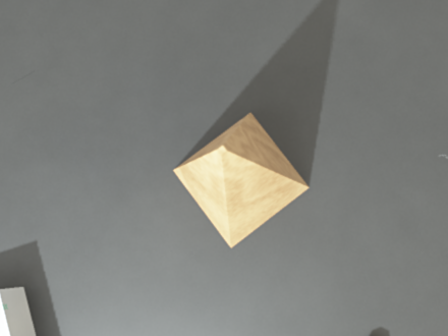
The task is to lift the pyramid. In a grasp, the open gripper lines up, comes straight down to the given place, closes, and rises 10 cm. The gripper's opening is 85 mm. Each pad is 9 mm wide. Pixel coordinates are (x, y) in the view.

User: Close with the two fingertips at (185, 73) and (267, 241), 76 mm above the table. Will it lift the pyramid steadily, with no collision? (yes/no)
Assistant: yes
